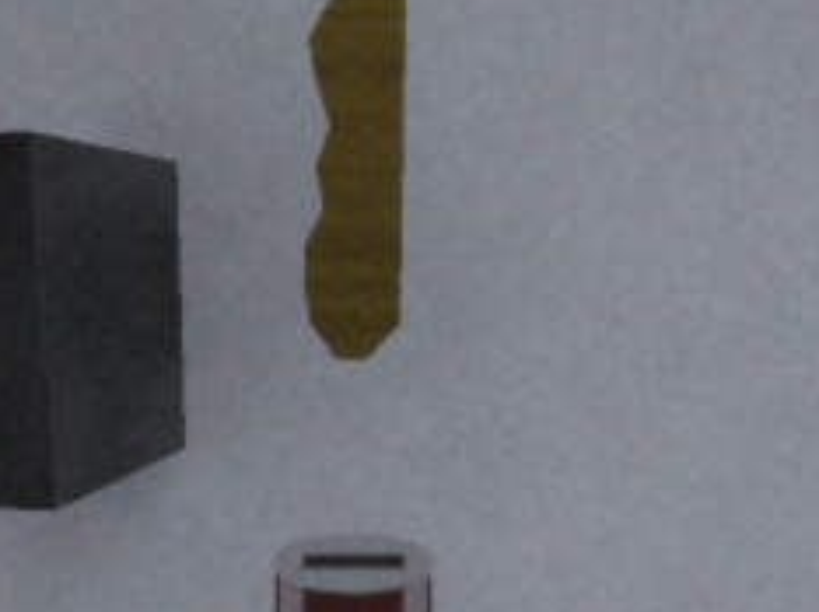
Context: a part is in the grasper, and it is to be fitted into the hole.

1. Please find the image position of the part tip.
(352, 356)
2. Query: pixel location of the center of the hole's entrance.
(353, 561)
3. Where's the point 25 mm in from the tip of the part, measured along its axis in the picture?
(352, 22)
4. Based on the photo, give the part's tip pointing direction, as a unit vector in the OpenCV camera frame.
[0.00, 0.90, 0.44]
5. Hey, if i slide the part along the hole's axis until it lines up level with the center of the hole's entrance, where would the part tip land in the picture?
(352, 544)
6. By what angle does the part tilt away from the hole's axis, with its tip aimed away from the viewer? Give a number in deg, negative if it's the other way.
+4
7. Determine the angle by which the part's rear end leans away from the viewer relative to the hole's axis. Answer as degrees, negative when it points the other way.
-4
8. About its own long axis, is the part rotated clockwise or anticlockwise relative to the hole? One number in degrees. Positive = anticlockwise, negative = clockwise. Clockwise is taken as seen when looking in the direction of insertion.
-3
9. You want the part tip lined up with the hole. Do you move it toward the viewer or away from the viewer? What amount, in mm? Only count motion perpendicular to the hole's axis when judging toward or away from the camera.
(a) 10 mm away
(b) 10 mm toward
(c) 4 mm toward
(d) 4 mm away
c
